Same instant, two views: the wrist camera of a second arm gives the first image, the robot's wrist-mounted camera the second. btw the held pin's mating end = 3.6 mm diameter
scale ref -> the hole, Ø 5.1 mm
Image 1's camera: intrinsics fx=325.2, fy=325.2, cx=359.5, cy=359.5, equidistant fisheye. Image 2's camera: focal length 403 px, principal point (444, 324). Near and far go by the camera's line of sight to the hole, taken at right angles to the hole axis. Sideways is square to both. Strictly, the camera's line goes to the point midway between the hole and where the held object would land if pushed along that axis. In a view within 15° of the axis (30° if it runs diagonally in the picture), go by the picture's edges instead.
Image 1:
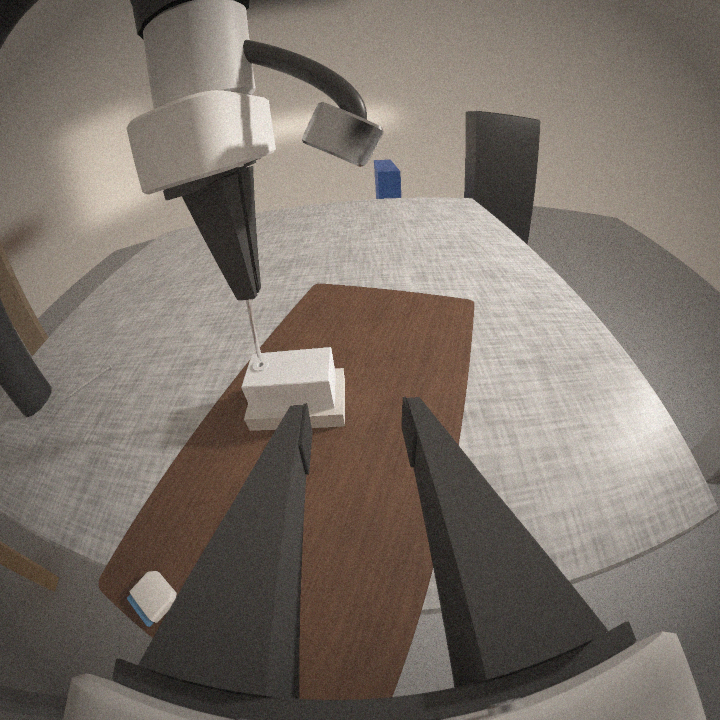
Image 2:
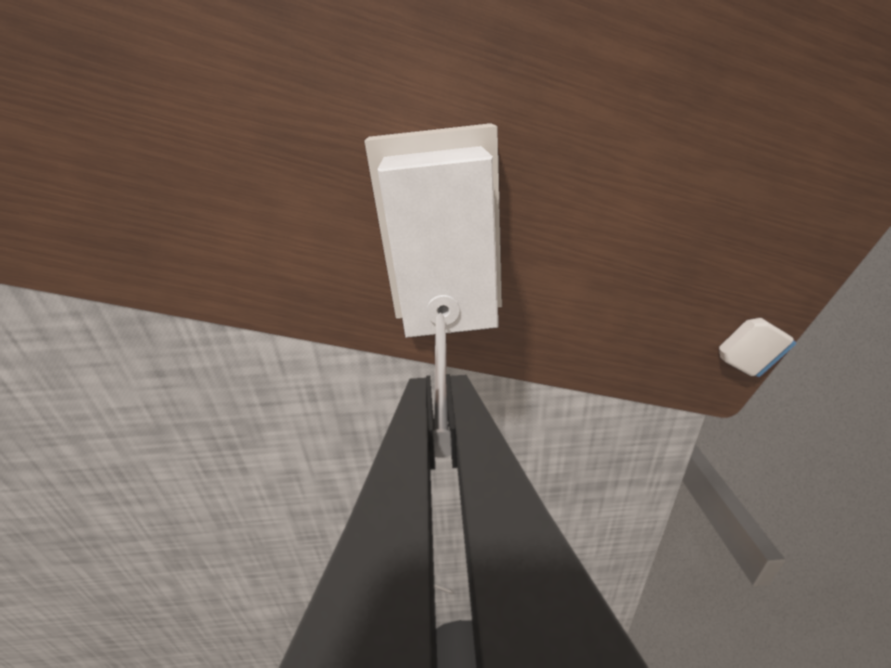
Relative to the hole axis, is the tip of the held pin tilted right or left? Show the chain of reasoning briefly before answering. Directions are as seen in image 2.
Tip at (440, 313)
50 mm back along its center line: (440, 378)
If it were straight, that would be at (447, 389)
The difference has a component of 5.7 px left
At about 3.24 px/mm, that's 5.7 / 3.24 = 1.8 mm
Its tail end leans asin(1.8 / 50) = 2° that way, so its tip points right
So: Right

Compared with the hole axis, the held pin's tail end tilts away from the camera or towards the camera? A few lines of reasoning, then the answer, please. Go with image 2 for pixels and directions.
Tip at (440, 313)
50 mm back along its center line: (440, 378)
If it were straight, that would be at (447, 389)
The difference has a component of 11.7 px towards the camera
At about 2.56 px/mm, that's 11.7 / 2.56 = 4.6 mm
Its tail end leans asin(4.6 / 50) = 5° that way, so its tip points away from the camera
So: Towards

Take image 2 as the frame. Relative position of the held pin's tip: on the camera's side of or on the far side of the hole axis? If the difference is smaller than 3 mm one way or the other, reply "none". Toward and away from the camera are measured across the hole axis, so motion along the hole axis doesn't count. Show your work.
Image 2: tip at (440, 313), hole at (443, 311)
Image 1: tip at (260, 361), hole at (260, 364)
Let g be the gap along the axis, d the offset away from image 2's camera, and s the offset to the right in image 2
s ≈ -1.2 mm
In image 2 it looks 0.7 mm out along the axis: 0.47 g + 0.88 d + 0.01 s = 0.7
In image 1 it looks 2.7 mm out along the axis: 0.79 g + 0.26 d - 0.56 s = 2.7
Solving: g = 2.8 mm, d = -0.7 mm
So: none
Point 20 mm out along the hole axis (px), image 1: (253, 345)
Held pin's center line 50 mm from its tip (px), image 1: (249, 308)
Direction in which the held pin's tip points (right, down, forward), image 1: [-0.01, 0.78, 0.63]
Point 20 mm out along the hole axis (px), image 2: (445, 335)
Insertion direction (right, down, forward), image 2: [-0.05, -0.50, 0.86]
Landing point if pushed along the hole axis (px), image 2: (440, 310)
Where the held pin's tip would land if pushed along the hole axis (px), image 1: (261, 363)
